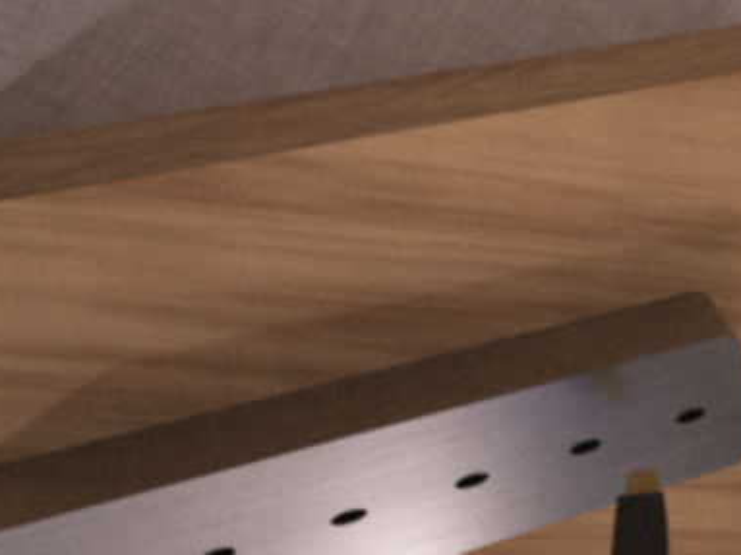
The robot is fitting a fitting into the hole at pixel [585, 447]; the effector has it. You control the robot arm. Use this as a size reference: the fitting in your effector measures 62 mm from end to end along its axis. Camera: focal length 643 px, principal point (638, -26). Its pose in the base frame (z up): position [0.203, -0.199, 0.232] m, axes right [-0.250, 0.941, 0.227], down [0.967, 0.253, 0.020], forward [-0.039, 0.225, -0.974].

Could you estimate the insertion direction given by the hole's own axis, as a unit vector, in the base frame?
[0.00, 0.00, -1.00]

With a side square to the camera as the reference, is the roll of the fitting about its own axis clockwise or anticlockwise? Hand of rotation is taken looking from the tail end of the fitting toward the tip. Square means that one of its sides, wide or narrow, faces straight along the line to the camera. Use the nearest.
Anticlockwise

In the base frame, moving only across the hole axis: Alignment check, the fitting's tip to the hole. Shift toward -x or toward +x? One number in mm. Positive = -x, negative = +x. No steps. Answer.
-4

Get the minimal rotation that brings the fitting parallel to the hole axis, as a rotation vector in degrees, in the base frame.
[-14, -4, 0]

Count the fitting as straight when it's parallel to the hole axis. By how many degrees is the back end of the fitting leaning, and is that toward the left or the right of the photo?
14.1°, toward the left.

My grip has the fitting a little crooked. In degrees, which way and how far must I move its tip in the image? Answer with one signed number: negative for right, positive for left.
14.1°

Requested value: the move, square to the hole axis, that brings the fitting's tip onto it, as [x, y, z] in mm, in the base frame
[4.1, -8.8, 0.0]

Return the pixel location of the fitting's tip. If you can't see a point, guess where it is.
(642, 474)

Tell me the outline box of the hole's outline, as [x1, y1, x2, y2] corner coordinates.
[569, 439, 601, 455]

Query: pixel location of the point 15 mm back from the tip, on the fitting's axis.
(641, 545)

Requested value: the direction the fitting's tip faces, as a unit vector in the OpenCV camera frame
[0.02, -0.03, 1.00]

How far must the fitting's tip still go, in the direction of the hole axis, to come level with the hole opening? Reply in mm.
12 mm

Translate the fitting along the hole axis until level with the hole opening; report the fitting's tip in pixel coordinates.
(629, 431)

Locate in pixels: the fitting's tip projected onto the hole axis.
(594, 492)
